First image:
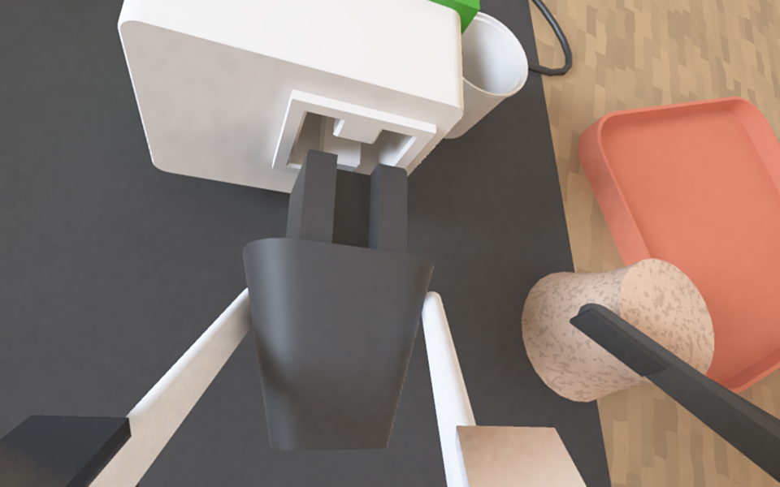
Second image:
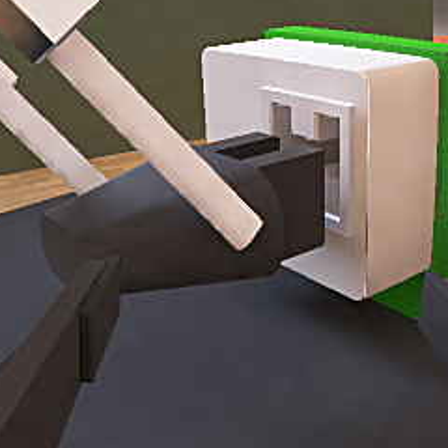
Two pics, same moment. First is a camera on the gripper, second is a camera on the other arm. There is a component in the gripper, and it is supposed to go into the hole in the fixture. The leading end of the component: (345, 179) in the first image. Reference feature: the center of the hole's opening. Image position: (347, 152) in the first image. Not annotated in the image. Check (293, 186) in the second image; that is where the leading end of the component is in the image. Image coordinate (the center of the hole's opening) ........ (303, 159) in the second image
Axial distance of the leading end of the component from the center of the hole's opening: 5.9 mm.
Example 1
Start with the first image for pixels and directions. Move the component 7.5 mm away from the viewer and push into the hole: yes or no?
No. That move goes the wrong way. Shift the component 7.5 mm toward the viewer. Then guide it straight in.

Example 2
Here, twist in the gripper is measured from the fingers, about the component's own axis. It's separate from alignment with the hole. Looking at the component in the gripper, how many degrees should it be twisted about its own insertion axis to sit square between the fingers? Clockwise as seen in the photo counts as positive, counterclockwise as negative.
-21°

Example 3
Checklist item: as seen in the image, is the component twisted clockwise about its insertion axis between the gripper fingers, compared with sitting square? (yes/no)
Yes

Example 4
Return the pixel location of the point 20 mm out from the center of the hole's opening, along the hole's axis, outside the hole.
(343, 210)

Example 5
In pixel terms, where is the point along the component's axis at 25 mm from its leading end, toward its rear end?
(341, 251)

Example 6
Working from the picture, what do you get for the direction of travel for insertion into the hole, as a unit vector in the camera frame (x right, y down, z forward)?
[0.02, -0.95, 0.32]

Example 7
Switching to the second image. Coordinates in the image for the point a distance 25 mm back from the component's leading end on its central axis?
(231, 204)

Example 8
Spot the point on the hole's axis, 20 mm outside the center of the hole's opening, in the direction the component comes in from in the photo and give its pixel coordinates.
(254, 172)

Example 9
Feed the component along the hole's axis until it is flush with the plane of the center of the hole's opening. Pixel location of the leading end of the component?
(307, 181)

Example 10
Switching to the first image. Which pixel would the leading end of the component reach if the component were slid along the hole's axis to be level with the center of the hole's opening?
(346, 164)
